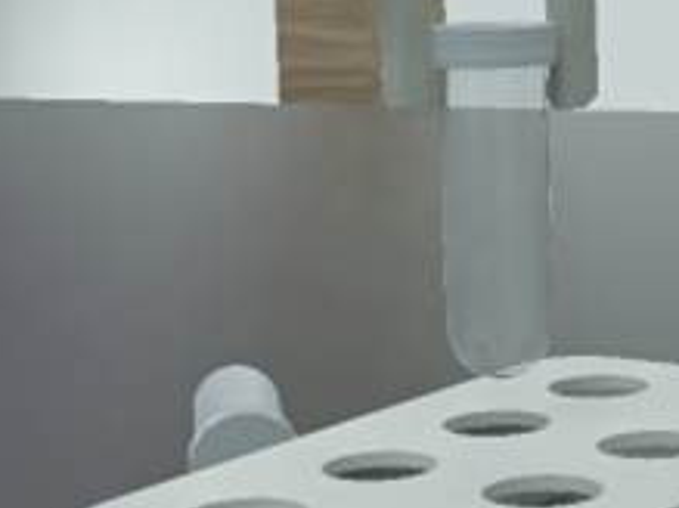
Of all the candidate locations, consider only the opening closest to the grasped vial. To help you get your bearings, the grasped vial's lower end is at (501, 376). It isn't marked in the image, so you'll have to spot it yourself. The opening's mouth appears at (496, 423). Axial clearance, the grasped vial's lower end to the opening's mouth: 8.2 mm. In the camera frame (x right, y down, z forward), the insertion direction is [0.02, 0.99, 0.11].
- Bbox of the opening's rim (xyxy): [441, 410, 551, 436]
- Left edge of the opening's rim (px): (441, 425)
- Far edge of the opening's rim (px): (496, 410)
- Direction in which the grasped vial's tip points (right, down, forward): [0.02, 0.99, 0.11]
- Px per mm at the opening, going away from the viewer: 1.6
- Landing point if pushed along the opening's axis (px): (503, 430)

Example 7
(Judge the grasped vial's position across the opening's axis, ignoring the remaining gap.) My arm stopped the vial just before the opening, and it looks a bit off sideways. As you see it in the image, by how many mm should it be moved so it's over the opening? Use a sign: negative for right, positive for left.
+1.0 mm

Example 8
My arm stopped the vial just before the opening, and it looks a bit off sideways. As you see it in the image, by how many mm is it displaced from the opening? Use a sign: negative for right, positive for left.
-1.0 mm

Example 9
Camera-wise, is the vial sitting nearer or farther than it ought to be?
nearer

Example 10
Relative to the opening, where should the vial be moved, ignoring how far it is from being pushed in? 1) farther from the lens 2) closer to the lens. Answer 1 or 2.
1

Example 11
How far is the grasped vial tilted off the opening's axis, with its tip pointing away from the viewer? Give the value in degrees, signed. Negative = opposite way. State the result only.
0
